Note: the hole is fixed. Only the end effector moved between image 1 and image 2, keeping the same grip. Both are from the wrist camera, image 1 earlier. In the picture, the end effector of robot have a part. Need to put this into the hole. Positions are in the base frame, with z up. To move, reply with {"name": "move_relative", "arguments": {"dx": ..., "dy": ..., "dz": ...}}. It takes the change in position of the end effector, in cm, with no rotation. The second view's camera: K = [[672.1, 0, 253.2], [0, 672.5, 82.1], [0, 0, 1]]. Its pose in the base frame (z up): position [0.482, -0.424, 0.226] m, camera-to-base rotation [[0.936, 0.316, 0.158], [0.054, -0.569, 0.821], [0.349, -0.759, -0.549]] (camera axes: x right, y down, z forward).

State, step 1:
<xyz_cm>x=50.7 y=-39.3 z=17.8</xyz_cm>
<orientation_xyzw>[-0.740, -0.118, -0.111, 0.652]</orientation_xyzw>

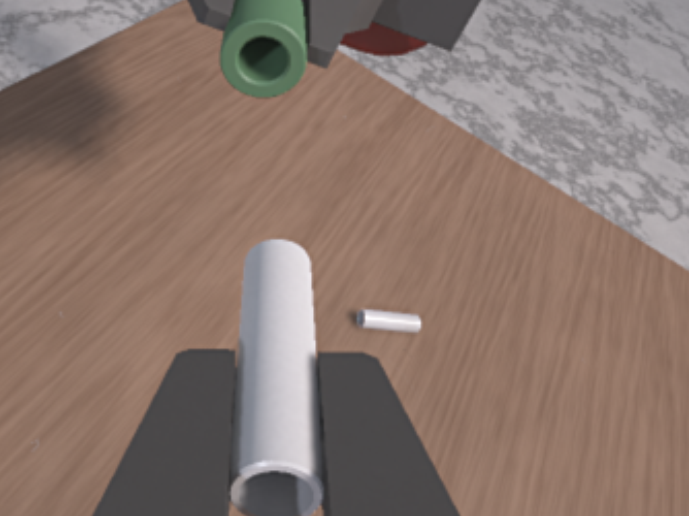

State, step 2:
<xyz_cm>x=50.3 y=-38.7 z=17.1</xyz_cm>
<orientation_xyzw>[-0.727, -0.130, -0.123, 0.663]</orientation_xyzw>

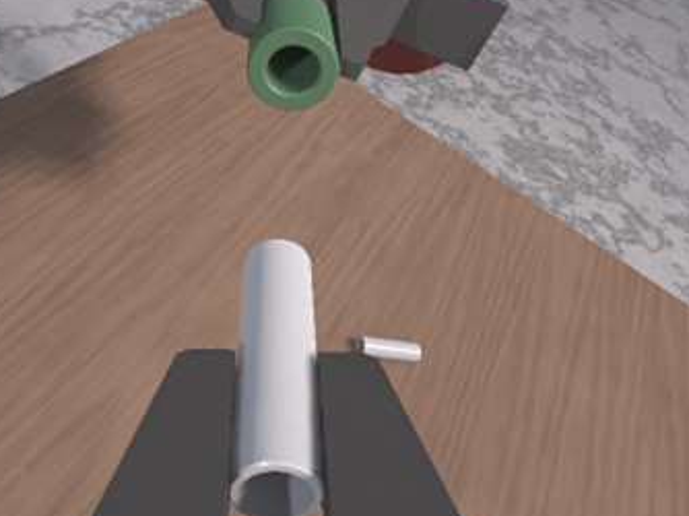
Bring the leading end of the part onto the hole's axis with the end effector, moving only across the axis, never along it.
{"name": "move_relative", "arguments": {"dx": 0.2, "dy": 0.0, "dz": 0.3}}
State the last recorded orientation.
[-0.727, -0.130, -0.123, 0.663]
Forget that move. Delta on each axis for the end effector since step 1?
x=-0.4 y=0.6 z=-0.7
